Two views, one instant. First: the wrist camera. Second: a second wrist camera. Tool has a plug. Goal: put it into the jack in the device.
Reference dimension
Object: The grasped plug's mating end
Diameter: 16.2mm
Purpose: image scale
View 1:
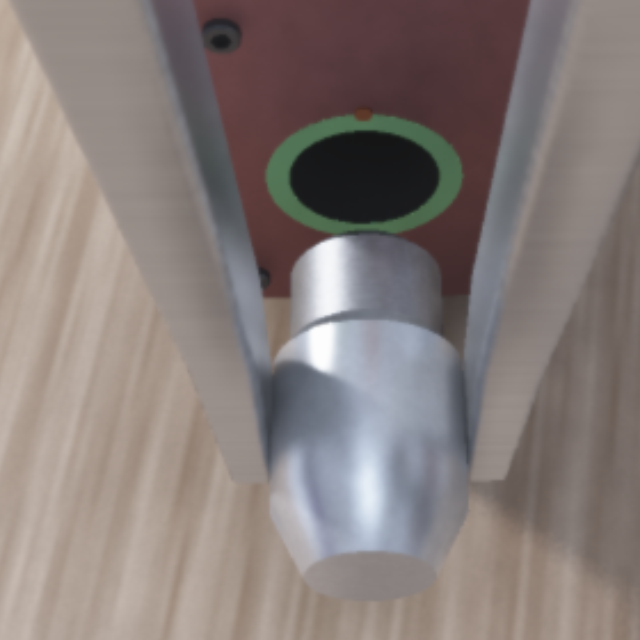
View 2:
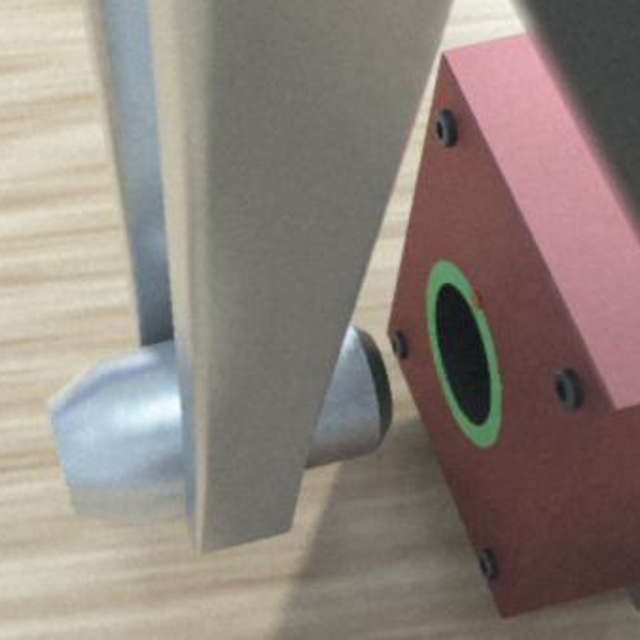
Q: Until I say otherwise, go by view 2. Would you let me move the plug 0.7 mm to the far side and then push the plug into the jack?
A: No. That move goes the wrong way. Shift the plug 0.7 mm to the near side. Then slide it straight in.
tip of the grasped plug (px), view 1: [365, 260]
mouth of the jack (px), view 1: [364, 179]
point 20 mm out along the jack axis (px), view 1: [366, 331]
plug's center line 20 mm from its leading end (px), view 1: [367, 420]
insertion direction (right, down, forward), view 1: [0.00, -0.89, 0.46]
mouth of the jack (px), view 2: [462, 354]
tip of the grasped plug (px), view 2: [375, 380]
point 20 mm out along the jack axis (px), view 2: [296, 396]
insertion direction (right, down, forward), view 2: [0.97, -0.24, 0.09]
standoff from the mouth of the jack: 10.4 mm
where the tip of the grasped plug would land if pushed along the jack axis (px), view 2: [461, 358]
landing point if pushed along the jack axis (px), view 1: [364, 183]

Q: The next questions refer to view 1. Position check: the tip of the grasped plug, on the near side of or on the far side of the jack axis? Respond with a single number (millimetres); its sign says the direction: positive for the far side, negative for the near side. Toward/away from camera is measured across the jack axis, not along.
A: 0.8

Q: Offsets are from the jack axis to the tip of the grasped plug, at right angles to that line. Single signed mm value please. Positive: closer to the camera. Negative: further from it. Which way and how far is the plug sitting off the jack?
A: -0.8
